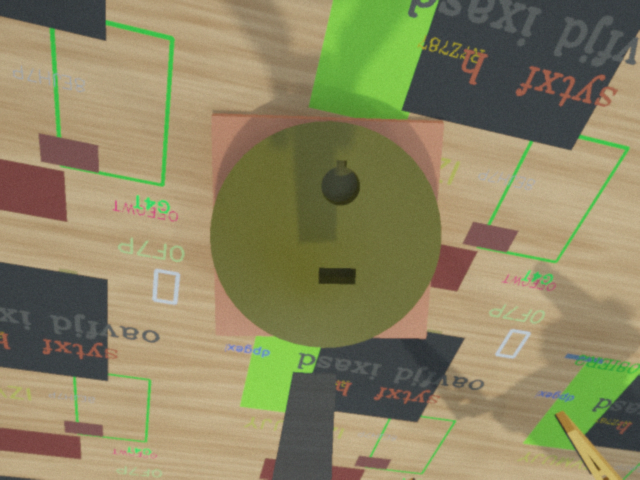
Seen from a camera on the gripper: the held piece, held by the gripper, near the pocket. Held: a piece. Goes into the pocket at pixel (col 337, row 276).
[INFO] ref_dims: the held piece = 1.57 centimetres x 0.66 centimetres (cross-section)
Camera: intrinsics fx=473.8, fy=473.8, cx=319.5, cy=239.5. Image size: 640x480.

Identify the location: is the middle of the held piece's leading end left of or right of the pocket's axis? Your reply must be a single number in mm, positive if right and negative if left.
-14.6
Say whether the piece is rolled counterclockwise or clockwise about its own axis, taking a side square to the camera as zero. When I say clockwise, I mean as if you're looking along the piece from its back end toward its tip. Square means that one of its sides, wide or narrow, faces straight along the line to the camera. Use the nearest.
counterclockwise
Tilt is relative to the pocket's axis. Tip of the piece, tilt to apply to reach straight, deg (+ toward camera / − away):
-5°
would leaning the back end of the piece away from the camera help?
no
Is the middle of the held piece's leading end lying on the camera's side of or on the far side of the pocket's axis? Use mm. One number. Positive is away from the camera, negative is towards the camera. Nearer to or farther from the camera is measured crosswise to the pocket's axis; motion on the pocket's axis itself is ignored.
23.8
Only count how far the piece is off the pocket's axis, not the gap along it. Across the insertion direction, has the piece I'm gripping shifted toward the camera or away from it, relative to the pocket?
It has shifted away from the camera.
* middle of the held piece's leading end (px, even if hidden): (314, 379)
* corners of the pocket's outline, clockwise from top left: (318, 267), (356, 268), (355, 284), (318, 283)
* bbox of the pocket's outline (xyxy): [318, 267, 356, 284]
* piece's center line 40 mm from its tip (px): (304, 463)
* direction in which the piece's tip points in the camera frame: [0.06, -0.31, 0.95]
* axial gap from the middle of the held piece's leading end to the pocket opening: 45.3 mm
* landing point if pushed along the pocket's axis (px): (311, 329)
